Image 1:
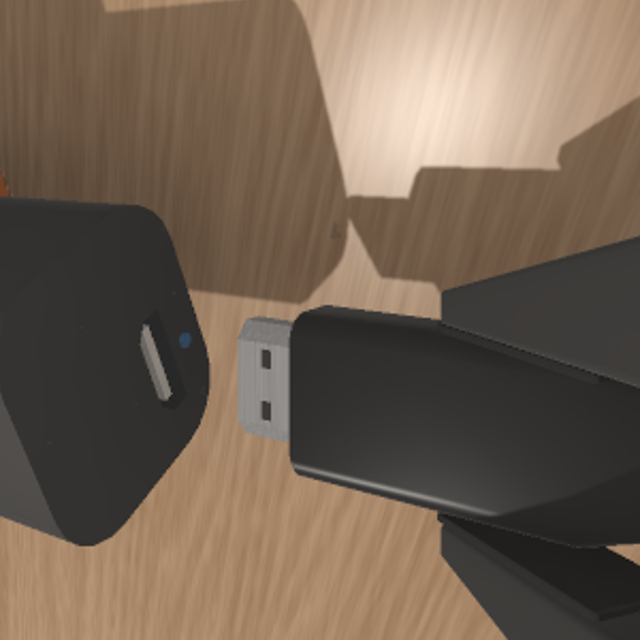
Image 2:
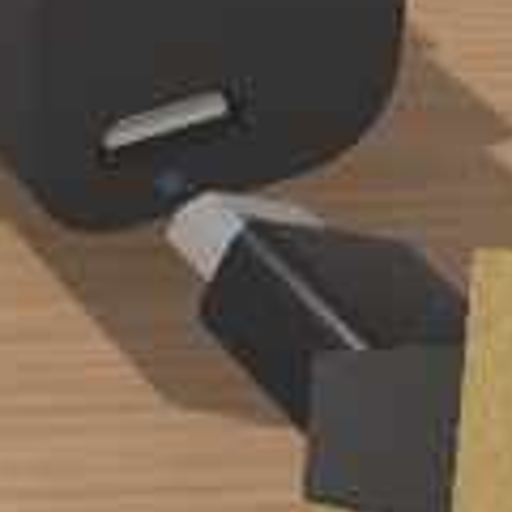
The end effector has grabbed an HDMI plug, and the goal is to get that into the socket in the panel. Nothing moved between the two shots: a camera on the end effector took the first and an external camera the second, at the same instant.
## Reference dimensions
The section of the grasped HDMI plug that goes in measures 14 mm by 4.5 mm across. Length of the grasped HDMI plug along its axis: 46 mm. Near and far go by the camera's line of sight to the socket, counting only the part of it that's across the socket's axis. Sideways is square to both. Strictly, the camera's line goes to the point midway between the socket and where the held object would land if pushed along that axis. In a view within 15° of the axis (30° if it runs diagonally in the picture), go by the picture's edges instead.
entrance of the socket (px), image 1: (162, 364)
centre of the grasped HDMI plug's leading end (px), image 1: (246, 375)
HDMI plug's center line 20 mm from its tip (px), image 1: (396, 404)
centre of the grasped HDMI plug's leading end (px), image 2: (242, 220)
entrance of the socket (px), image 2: (172, 129)
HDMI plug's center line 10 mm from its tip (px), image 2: (309, 287)
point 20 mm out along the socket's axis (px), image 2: (300, 255)
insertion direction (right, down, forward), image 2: [-0.43, -0.52, 0.74]
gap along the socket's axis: 12.3 mm
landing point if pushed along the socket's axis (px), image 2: (166, 144)
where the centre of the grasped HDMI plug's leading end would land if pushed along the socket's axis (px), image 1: (169, 360)
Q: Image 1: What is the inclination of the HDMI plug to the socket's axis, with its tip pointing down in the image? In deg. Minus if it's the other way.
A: 0.0
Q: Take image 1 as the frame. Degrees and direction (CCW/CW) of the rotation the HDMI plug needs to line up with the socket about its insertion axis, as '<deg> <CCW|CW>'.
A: 26.3 CCW
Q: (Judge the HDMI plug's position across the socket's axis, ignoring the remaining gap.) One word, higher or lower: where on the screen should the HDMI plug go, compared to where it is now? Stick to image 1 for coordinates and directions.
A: lower
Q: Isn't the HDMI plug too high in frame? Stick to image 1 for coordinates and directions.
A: Yes
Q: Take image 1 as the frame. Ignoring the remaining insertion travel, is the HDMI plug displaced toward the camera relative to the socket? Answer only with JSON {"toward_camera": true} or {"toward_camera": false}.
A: {"toward_camera": false}
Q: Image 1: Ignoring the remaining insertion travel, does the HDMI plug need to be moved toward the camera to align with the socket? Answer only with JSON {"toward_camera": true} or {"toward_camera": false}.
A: {"toward_camera": true}
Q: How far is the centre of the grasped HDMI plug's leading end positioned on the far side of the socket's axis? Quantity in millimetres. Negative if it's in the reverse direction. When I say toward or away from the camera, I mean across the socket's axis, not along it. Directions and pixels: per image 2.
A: +0.9
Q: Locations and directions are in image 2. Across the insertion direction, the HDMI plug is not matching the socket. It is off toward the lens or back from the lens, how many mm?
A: Back from the lens, 0.9 mm.
